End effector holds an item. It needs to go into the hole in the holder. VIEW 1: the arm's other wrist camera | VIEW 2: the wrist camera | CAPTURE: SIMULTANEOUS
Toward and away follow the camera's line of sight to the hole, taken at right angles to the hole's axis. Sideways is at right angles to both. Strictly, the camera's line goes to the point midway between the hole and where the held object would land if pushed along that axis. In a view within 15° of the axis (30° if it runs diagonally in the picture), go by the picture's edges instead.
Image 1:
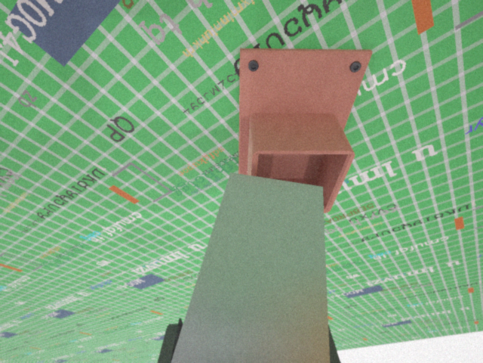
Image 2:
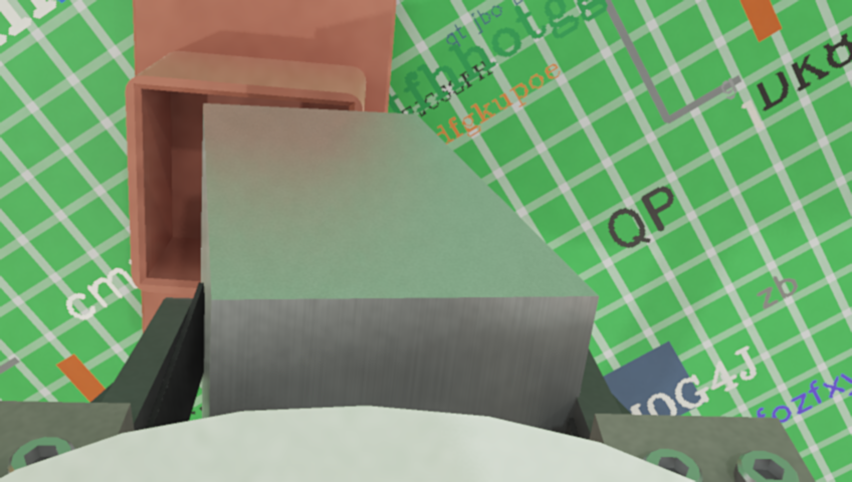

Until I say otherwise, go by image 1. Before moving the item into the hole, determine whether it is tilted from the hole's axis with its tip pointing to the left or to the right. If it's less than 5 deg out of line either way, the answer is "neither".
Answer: right
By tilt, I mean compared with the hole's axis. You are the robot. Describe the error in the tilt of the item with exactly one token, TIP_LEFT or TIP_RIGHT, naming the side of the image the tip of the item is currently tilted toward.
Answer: TIP_RIGHT
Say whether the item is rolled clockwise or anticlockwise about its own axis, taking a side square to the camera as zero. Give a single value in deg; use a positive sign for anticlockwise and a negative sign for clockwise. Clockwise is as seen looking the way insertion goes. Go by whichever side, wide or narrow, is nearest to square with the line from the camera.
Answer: -1.6
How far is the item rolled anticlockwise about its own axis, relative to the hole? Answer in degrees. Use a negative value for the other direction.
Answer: -0.8
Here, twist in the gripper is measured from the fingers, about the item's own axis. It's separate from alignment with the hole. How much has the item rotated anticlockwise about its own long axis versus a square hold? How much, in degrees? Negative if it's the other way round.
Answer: -3.1
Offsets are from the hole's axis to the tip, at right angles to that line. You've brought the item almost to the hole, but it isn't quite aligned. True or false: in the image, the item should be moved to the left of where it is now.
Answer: False
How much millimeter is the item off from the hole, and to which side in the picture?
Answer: 13 mm to the left
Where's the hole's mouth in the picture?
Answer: (296, 186)
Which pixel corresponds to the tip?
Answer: (270, 207)
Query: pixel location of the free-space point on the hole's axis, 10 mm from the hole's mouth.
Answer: (299, 203)
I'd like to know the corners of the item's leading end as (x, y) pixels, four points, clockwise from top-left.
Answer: (230, 172), (322, 186), (303, 236), (230, 223)
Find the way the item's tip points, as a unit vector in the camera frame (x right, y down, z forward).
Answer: [0.19, -0.72, 0.67]
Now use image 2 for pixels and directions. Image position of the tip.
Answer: (307, 209)
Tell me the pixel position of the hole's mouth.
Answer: (243, 196)
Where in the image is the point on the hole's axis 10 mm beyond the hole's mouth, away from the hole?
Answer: (234, 214)
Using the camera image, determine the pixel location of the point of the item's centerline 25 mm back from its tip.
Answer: (327, 266)
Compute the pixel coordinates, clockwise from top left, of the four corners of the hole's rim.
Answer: (139, 89), (349, 107), (337, 292), (144, 280)
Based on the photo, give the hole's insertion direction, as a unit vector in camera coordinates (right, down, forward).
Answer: [-0.05, -0.37, 0.93]
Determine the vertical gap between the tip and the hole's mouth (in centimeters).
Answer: 1.0
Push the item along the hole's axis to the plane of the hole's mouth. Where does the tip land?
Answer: (312, 190)
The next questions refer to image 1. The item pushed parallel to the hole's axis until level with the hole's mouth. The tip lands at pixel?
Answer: (268, 189)
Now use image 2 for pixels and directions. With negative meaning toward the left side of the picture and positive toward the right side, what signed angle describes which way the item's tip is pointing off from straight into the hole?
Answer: -11.0°
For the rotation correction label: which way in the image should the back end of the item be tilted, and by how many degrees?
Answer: Left, 11.0°
